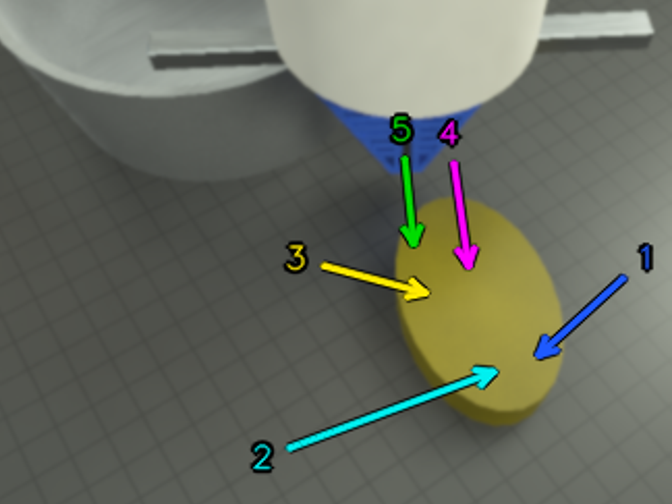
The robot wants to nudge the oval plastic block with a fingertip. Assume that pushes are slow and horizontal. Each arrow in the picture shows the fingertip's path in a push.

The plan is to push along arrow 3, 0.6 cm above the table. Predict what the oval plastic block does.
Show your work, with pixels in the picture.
The push goes from (324, 265) to (425, 292).
In the picture, it goes mostly right.
The center of mass is at (475, 306).
The push's line passes through the center of mass.
Pushing right, through the center of mass, slides it with almost no turn.
Answer: It slides along with almost no turn.
